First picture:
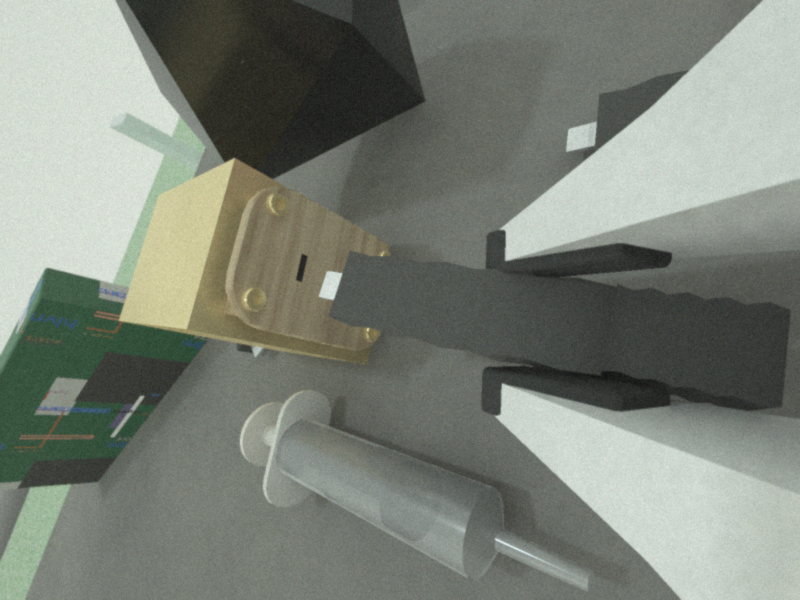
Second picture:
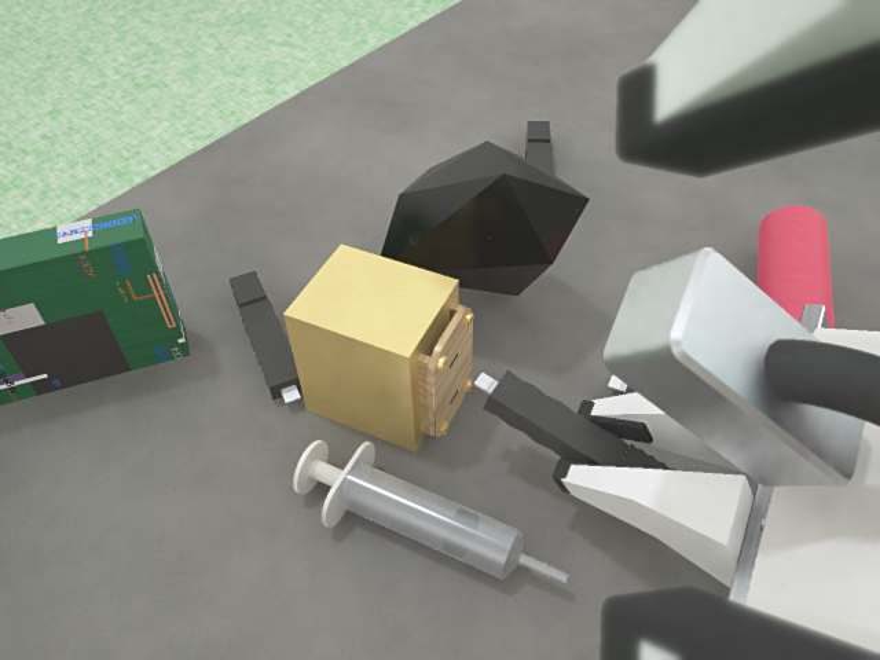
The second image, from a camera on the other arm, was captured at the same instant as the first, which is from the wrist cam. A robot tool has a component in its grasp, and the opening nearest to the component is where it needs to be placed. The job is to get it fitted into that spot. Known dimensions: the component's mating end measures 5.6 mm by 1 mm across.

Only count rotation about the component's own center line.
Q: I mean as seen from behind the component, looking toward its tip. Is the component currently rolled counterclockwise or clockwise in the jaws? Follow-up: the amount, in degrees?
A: 14 degrees clockwise
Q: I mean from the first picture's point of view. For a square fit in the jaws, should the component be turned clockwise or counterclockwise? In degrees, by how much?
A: 14 degrees counterclockwise
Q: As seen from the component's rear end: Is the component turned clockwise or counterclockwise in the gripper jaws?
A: Clockwise
